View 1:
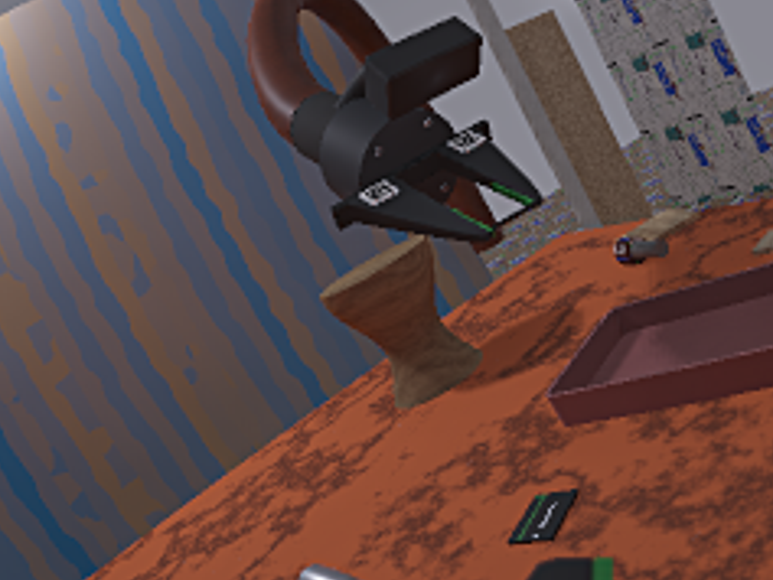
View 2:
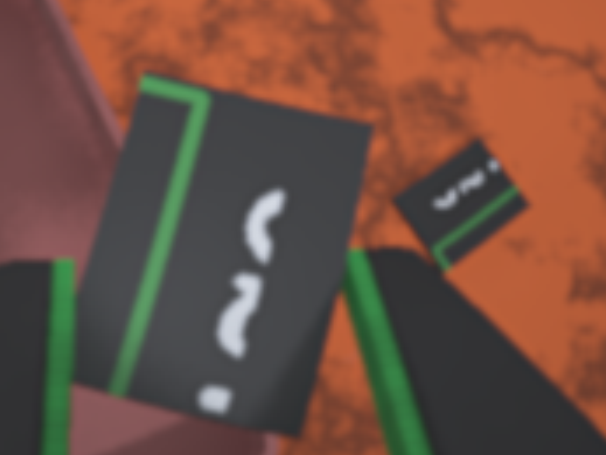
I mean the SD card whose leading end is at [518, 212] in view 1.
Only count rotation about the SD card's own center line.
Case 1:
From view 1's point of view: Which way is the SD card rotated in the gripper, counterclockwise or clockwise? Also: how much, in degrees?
4 degrees clockwise
